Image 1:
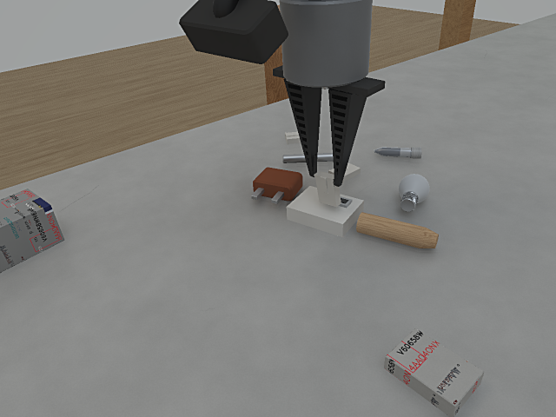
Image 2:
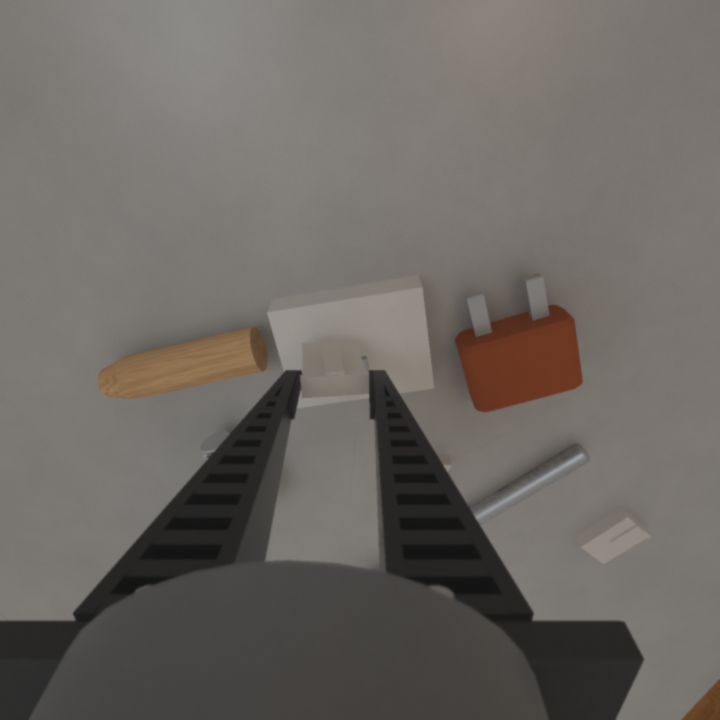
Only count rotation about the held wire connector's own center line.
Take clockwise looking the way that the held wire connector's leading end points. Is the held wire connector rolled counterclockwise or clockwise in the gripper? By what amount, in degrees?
0°
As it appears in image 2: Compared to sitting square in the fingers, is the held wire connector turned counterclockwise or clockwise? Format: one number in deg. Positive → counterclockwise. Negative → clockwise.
0
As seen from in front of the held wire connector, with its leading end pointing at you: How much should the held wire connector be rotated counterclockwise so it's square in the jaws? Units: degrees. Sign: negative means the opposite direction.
0
